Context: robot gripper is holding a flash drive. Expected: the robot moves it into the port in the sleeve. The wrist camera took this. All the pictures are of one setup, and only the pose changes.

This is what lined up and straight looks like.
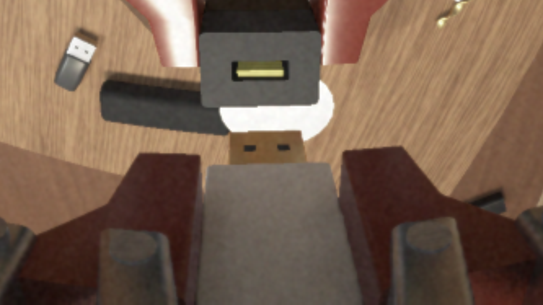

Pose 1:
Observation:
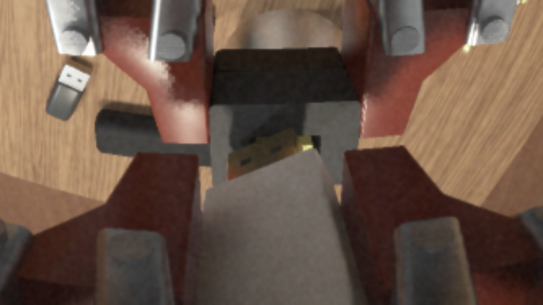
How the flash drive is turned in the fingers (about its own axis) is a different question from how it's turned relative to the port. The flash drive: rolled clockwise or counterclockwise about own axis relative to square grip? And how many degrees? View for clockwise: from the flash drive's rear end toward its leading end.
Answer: 25° counterclockwise
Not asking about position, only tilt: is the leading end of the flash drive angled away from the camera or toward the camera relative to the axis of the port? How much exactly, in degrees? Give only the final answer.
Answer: 5° away
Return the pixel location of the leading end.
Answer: [265, 150]

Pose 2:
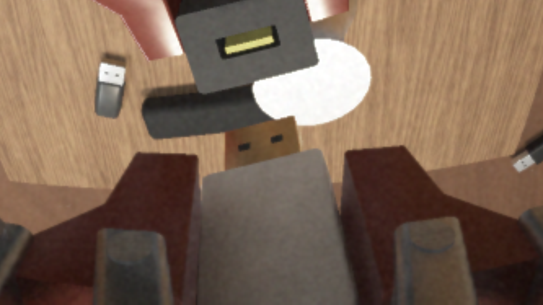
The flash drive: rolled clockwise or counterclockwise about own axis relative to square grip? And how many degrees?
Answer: 16° counterclockwise
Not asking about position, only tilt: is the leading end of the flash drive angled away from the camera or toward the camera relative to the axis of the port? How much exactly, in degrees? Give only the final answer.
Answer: 5° toward
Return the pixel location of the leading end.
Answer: [262, 132]

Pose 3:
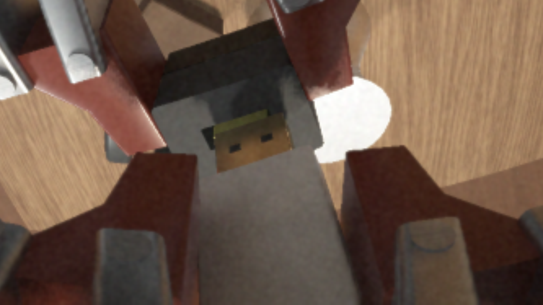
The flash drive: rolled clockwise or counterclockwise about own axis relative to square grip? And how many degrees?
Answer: 20° counterclockwise
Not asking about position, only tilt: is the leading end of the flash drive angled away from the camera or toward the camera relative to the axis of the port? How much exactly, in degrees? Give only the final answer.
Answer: 5° toward
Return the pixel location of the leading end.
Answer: [252, 132]

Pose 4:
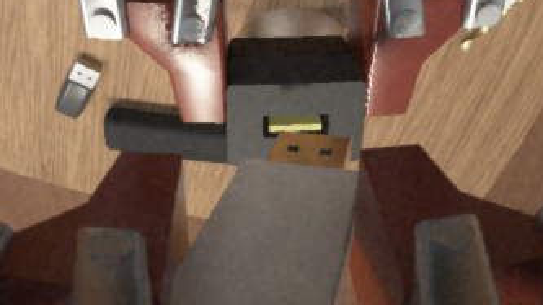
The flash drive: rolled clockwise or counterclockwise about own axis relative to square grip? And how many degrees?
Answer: 0°
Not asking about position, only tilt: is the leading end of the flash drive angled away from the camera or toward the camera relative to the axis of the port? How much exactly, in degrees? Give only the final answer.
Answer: 4° away
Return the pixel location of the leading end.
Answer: [315, 144]

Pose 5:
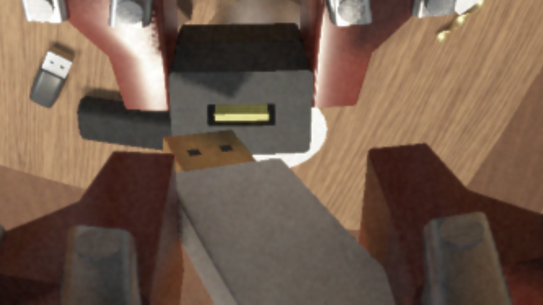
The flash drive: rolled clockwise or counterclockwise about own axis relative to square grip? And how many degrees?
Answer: 6° clockwise
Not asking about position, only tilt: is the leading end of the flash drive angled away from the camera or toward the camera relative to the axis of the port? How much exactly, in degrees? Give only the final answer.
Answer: 0°
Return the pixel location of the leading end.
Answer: [197, 143]

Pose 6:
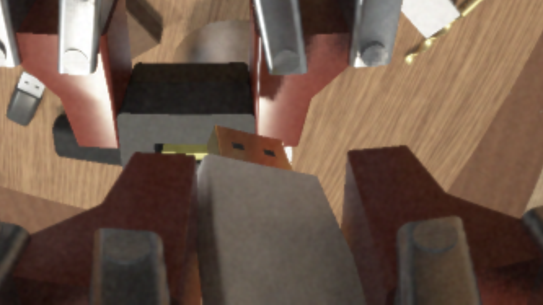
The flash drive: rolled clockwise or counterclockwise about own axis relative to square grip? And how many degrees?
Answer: 20° clockwise
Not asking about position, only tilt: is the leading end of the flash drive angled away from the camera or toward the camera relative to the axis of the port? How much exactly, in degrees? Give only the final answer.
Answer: 0°
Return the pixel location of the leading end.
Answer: [244, 142]

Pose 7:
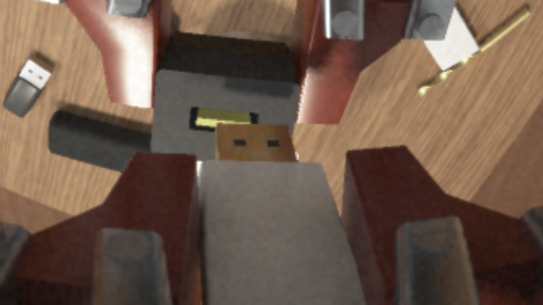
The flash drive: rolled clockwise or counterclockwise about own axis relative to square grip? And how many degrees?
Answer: 7° clockwise
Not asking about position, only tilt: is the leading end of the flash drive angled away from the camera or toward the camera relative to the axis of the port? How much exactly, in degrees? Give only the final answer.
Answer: 9° toward
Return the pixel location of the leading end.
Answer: [251, 133]
